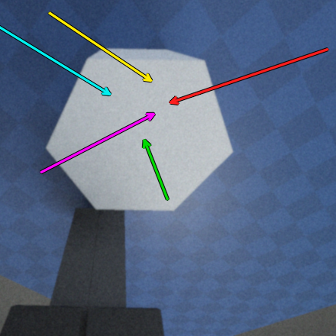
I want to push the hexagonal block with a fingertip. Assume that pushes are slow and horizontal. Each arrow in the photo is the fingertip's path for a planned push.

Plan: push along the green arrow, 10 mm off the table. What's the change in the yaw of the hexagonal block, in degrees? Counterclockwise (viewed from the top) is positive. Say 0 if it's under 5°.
0
